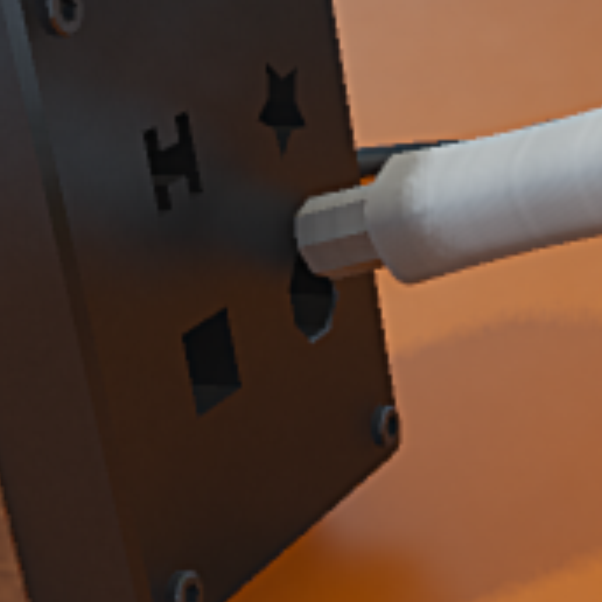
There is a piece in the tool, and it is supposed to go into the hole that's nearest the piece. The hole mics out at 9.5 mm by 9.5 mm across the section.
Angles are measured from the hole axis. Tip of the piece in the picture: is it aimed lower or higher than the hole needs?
lower
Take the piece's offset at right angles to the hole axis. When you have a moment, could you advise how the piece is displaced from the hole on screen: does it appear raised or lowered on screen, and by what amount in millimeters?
Raised, 5.7 mm
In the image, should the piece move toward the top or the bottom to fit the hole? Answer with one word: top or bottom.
bottom
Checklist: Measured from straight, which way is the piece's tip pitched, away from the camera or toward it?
The tip is pitched 7° away from the camera.
